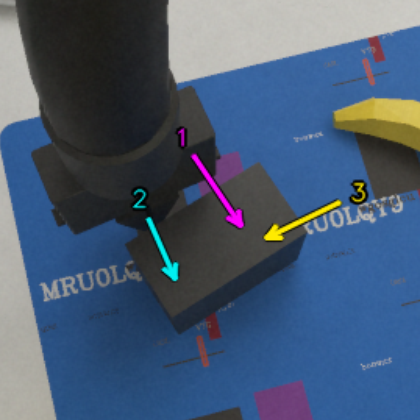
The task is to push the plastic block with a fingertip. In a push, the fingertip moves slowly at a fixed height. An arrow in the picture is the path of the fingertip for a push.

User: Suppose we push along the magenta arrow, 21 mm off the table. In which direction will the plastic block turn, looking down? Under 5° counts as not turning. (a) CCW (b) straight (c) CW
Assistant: c
